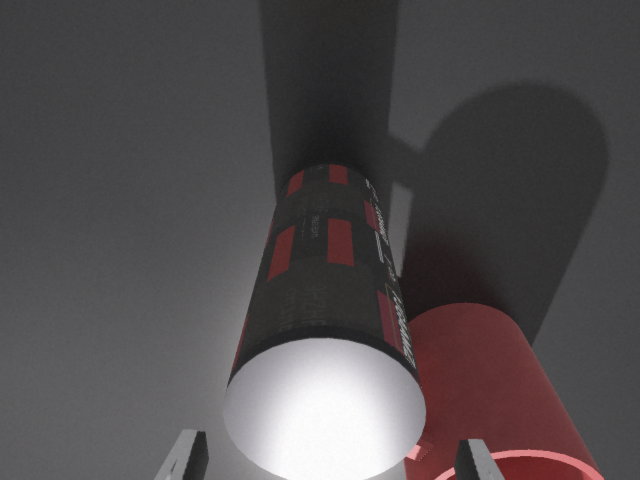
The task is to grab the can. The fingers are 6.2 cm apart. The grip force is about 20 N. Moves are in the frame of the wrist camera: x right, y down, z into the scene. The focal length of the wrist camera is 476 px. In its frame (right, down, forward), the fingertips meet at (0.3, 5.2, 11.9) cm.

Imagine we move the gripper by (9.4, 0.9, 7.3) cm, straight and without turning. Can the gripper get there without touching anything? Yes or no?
No

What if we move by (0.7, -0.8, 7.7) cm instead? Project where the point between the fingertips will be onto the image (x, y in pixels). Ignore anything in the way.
(344, 347)
